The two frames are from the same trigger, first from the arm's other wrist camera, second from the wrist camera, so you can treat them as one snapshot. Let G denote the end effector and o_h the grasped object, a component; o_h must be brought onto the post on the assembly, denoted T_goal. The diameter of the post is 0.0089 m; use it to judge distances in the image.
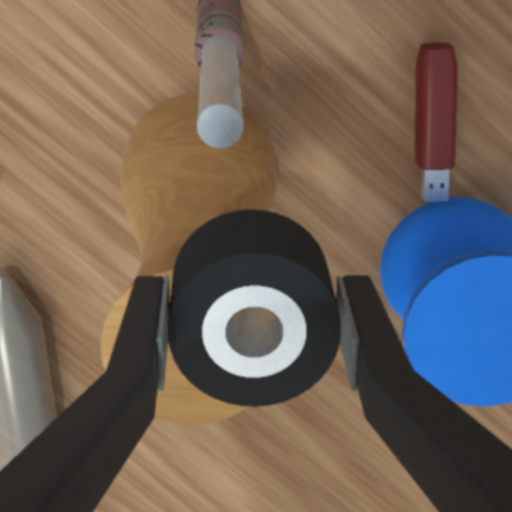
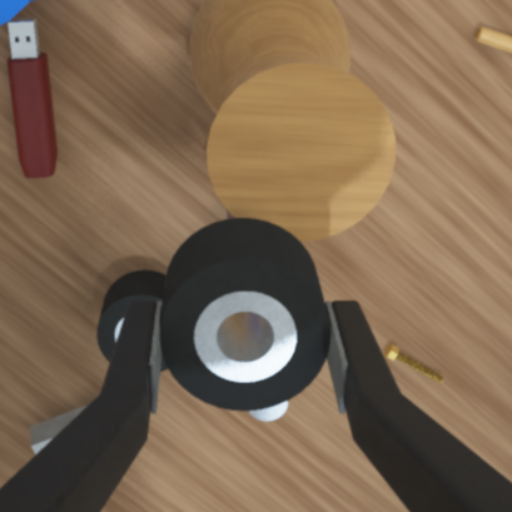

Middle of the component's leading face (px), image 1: [250, 279]
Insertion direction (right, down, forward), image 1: [0.00, -0.29, 0.96]
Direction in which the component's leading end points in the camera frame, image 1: [0.00, -0.29, 0.96]
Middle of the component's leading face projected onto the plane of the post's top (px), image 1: [249, 267]
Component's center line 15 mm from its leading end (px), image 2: [244, 325]
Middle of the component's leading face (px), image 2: [241, 287]
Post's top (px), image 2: [266, 403]
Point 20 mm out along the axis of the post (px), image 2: [273, 465]
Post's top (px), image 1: [220, 126]
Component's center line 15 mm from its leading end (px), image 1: [253, 319]
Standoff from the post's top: 4.7 mm
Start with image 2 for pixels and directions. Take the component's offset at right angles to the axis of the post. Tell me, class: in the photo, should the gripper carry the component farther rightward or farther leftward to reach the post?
It should carry it farther rightward.
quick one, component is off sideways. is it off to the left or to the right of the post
to the left
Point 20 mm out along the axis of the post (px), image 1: [220, 164]
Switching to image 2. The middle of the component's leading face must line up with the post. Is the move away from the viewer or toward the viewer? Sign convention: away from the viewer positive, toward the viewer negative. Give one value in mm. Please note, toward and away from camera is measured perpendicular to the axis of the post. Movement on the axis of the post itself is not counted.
30.7
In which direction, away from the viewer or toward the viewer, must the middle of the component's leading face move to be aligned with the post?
Away
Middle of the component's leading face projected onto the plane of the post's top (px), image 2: [240, 276]
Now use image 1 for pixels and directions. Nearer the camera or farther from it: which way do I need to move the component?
Nearer the camera.
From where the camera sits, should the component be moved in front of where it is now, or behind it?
in front
